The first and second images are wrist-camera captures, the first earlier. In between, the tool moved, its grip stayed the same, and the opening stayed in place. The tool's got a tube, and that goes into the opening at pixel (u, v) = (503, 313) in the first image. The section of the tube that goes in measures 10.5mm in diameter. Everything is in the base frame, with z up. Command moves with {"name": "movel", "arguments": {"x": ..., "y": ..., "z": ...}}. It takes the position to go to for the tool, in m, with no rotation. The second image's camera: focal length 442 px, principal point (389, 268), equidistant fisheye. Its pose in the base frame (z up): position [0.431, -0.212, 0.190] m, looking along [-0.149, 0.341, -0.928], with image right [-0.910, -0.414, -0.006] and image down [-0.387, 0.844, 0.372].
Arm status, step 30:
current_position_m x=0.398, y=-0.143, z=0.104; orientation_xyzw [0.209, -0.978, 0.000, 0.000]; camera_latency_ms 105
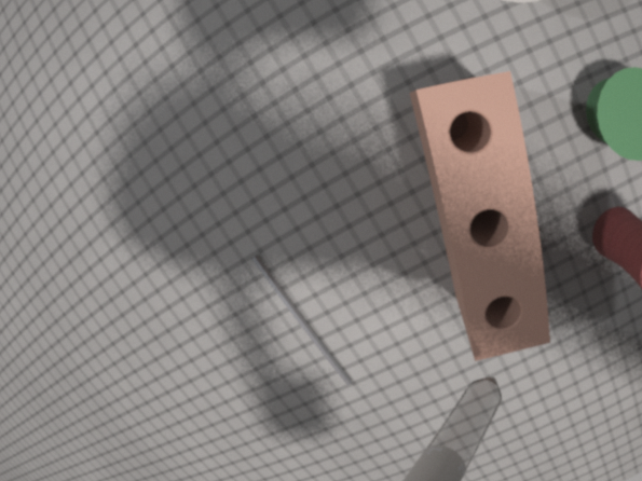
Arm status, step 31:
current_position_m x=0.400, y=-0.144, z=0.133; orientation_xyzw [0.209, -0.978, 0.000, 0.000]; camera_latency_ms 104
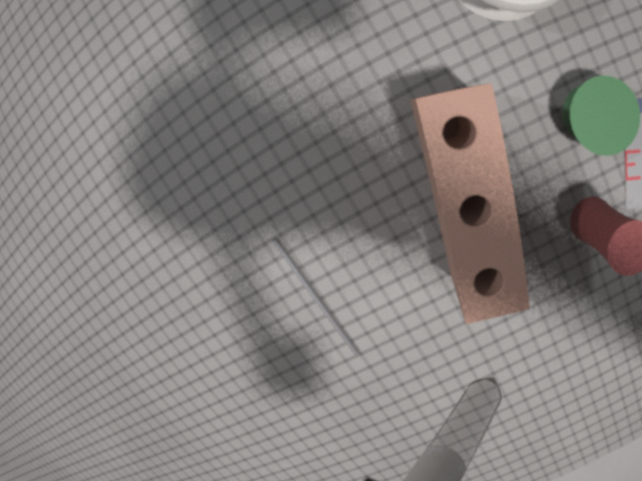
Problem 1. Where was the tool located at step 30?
x=0.398, y=-0.143, z=0.104
